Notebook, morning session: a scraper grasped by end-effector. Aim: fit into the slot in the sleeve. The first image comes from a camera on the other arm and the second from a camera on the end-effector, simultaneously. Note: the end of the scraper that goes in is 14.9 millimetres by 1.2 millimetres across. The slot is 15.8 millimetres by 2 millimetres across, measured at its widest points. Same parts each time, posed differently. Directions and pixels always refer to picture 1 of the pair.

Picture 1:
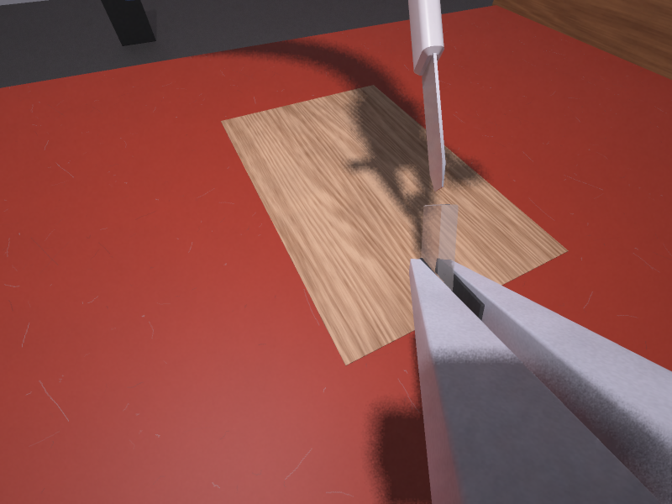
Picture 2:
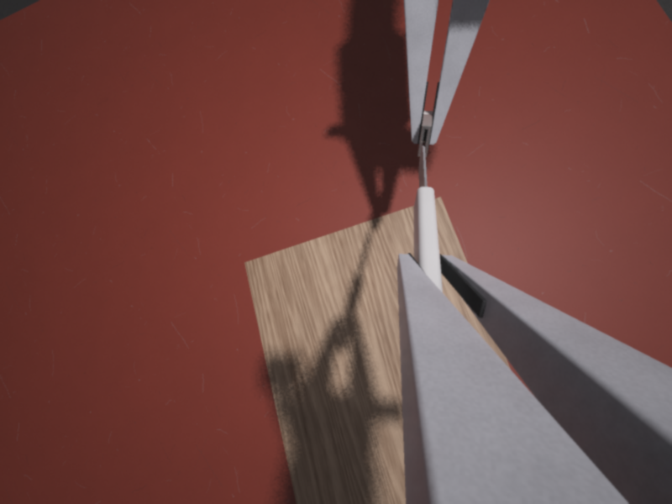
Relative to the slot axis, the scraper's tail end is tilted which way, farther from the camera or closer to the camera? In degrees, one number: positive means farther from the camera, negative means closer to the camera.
+7
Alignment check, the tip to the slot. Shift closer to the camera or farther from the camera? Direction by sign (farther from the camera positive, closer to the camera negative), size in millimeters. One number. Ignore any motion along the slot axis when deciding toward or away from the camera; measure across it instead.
-4
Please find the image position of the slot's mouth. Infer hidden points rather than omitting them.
(439, 204)
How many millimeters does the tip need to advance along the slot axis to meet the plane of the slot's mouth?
6 mm

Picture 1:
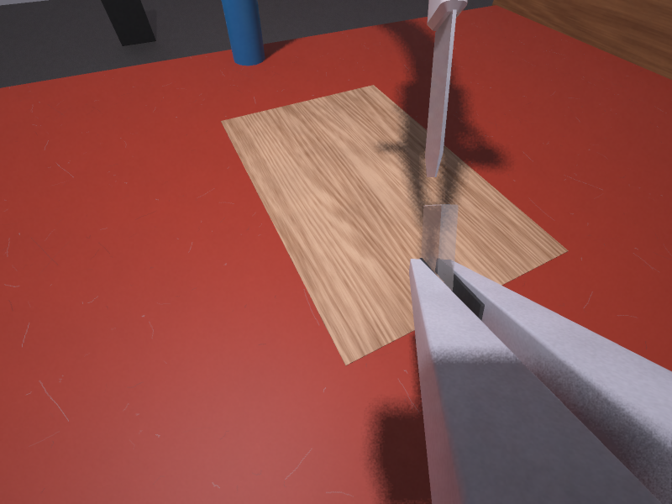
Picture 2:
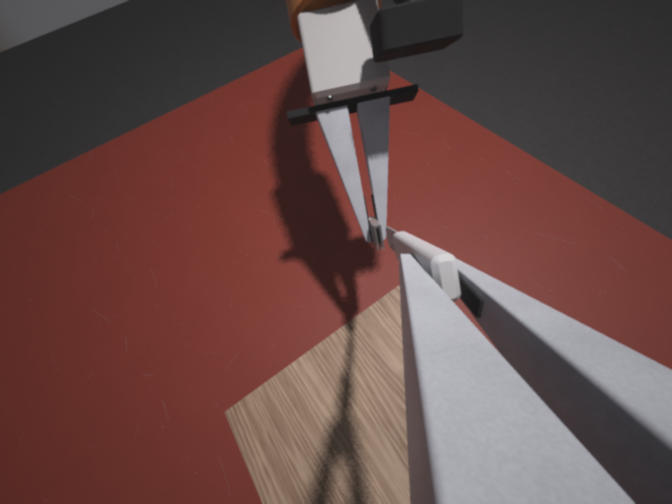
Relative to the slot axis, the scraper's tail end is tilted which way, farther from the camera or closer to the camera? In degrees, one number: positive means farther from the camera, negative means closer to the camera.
-5
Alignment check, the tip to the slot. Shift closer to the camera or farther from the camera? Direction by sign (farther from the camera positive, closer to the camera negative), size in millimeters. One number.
+5
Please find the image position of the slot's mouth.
(439, 204)
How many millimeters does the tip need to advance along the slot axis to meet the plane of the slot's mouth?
10 mm

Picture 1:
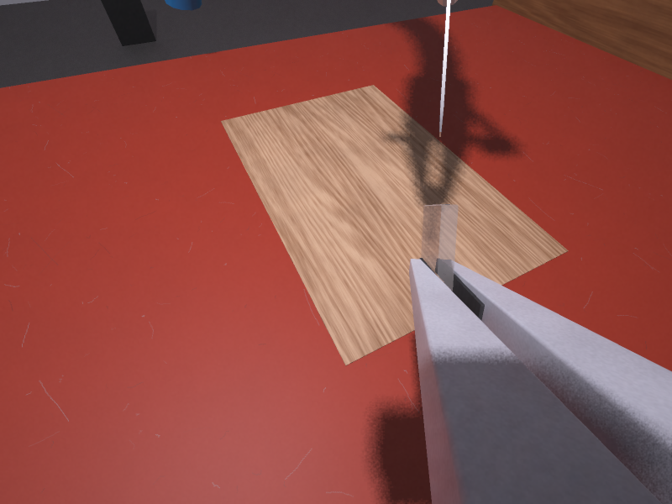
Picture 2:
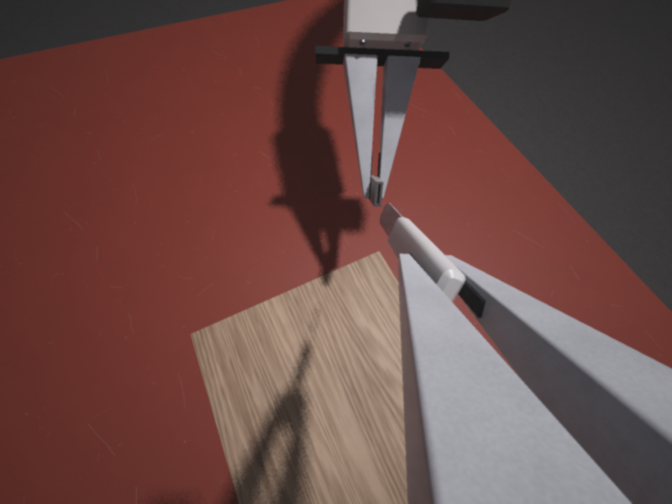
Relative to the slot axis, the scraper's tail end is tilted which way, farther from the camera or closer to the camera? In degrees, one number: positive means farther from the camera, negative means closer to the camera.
0
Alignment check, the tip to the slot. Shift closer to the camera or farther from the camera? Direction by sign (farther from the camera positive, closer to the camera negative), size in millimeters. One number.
-7
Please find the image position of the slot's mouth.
(439, 204)
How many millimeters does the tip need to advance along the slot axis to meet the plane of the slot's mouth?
27 mm

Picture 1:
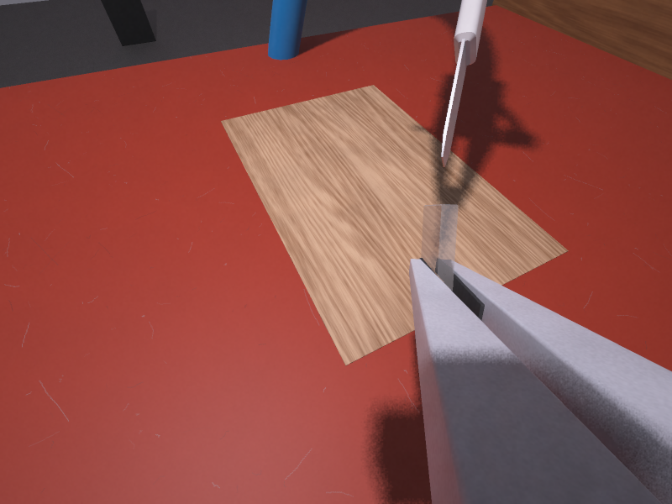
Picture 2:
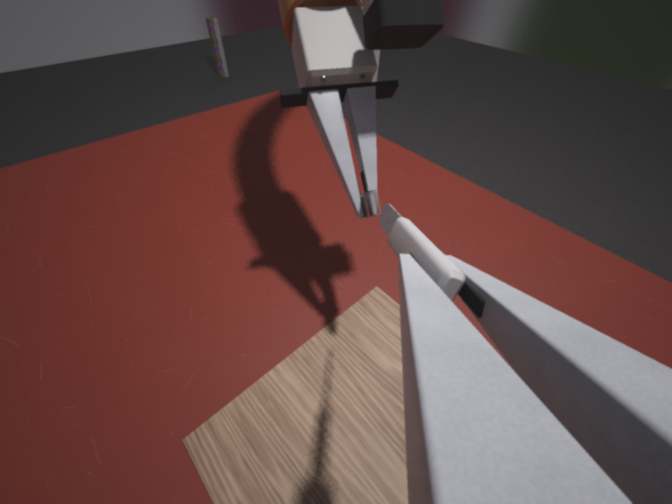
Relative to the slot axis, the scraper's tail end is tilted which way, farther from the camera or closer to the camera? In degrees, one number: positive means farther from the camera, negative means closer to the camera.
+19
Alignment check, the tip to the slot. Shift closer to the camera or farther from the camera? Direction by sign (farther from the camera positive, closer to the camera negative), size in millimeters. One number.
-8
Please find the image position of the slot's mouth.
(439, 204)
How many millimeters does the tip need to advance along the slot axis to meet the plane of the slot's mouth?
17 mm
